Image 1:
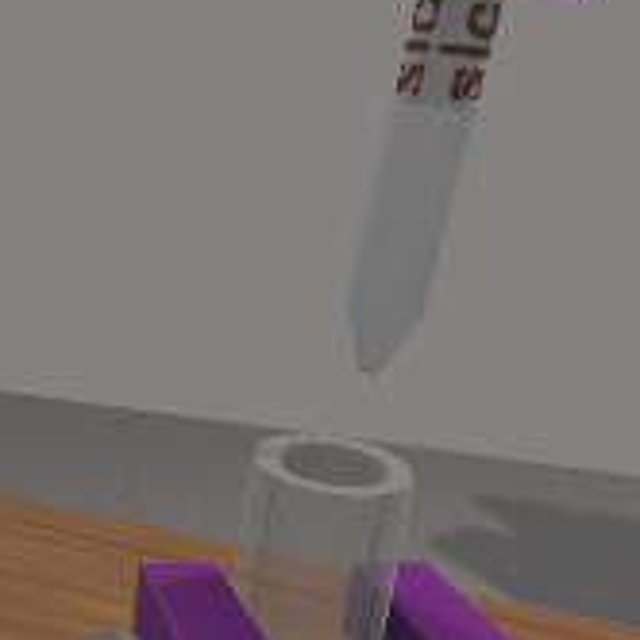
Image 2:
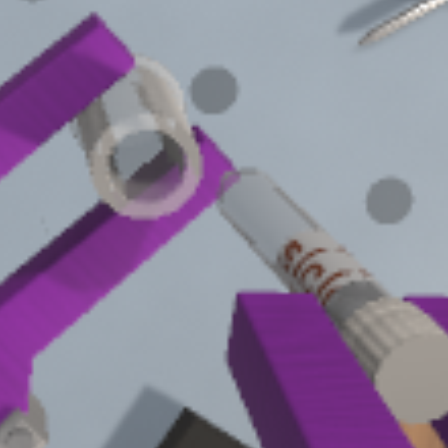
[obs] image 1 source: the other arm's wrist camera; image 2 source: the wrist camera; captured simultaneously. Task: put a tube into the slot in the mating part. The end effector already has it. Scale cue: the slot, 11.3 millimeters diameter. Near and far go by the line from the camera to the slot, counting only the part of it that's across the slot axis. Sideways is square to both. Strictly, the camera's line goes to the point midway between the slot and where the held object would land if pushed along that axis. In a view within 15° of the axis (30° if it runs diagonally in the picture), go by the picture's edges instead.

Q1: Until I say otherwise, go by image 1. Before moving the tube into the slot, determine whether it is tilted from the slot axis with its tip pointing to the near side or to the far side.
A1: near side
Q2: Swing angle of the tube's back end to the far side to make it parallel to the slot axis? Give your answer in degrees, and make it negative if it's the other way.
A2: -8
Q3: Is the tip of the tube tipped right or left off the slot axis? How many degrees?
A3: left, 3°
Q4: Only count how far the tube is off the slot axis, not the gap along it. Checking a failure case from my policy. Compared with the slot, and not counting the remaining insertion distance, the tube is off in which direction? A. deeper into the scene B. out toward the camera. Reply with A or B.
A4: A
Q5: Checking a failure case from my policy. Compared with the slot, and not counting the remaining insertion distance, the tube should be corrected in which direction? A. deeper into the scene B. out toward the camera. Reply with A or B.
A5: B
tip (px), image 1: x=368, y=371
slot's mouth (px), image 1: x=331, y=463
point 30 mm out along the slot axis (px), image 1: x=378, y=193
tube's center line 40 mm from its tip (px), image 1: x=457, y=6
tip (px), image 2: x=228, y=178
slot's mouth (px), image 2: x=146, y=167
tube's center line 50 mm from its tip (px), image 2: x=379, y=335
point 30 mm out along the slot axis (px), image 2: x=173, y=243
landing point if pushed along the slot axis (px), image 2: x=219, y=161
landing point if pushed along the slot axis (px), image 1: x=357, y=432
